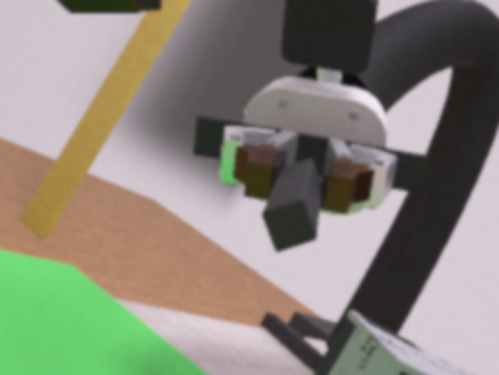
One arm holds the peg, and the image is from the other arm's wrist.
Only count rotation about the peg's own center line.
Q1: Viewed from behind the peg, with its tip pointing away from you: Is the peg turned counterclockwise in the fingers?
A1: no

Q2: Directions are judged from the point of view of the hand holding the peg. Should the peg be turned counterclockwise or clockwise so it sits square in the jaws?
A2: counterclockwise

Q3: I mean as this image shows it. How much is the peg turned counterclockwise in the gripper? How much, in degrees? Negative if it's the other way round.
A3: 28

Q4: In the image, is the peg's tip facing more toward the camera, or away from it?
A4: toward
